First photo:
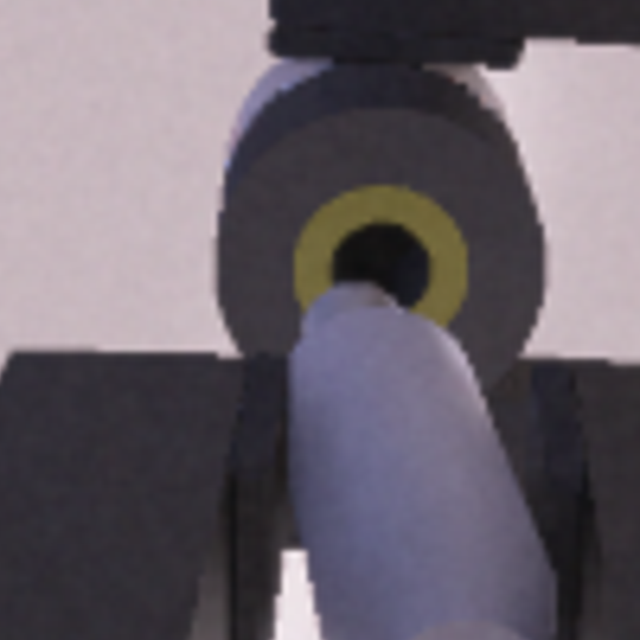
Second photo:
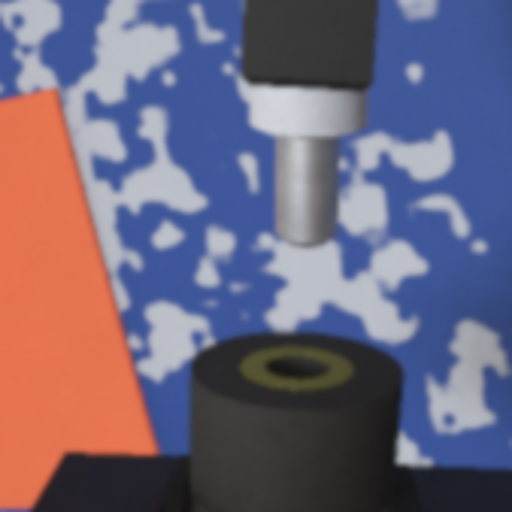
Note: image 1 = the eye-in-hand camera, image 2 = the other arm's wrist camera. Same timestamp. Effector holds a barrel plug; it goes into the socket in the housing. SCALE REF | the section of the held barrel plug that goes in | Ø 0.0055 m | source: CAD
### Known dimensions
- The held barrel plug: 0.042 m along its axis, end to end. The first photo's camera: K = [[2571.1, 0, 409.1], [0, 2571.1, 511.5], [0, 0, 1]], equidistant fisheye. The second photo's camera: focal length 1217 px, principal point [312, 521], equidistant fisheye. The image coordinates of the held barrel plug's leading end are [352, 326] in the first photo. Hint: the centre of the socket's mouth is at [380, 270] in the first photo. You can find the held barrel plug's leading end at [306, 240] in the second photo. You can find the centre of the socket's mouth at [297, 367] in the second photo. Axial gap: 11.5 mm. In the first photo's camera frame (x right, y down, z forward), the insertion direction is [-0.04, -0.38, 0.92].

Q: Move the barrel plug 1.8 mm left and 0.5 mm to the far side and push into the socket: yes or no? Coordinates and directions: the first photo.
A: No. That move goes the wrong way. Swing the barrel plug's back end 5 degrees left, pivoting on its tip. Shift the barrel plug 1.8 mm right and 0.5 mm to the far side. Then push it straight in.
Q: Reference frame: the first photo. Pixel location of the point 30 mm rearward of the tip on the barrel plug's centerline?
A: [424, 565]
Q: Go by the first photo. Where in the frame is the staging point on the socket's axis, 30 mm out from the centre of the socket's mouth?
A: [397, 459]
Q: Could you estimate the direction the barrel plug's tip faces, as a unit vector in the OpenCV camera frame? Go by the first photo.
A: [-0.12, -0.41, 0.90]
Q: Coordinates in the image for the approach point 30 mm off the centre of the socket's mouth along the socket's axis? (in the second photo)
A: [311, 35]
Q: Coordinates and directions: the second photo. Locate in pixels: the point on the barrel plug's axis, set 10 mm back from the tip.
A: [308, 132]
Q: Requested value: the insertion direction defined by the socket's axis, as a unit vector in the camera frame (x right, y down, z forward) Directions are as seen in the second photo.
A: [-0.04, 0.88, 0.48]
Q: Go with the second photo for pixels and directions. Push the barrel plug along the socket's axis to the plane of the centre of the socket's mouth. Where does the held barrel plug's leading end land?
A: [301, 360]
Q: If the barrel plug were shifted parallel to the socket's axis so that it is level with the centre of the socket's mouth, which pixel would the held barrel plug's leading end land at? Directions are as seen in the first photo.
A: [349, 263]
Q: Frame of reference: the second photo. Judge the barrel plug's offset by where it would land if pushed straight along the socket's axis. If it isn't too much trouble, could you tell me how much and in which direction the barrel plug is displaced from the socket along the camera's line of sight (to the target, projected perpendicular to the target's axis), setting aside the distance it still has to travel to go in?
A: 1.9 mm away from the camera
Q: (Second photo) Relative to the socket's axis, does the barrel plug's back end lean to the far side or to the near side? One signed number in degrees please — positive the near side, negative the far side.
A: 5
